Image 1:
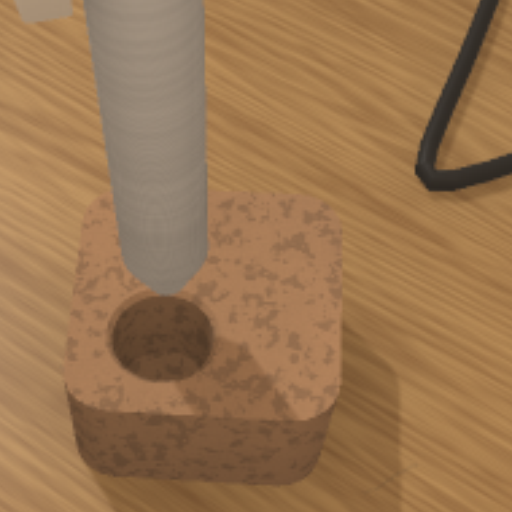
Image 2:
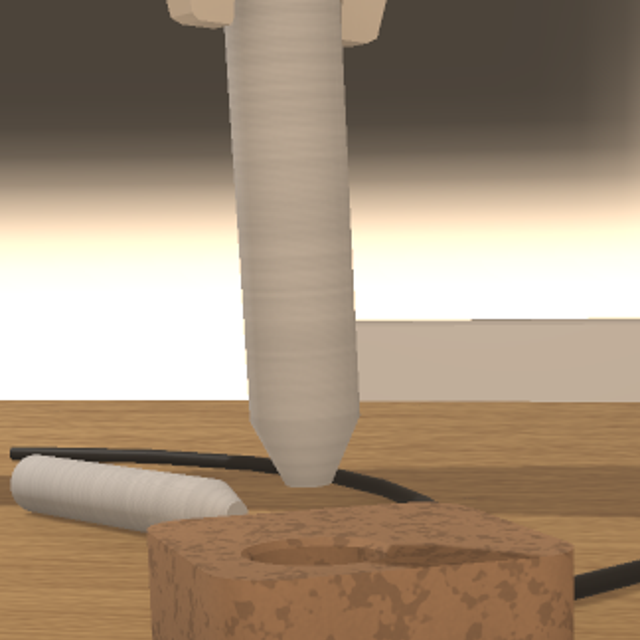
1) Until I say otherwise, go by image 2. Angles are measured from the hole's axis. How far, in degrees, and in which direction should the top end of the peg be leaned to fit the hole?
2° to the right

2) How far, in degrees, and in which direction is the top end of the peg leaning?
2° to the left

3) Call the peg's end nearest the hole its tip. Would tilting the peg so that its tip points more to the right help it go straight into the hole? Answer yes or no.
no

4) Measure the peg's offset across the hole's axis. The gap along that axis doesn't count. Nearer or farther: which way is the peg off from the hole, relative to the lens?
Farther

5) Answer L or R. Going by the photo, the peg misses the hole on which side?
L

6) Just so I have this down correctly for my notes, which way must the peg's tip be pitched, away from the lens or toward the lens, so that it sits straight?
Toward
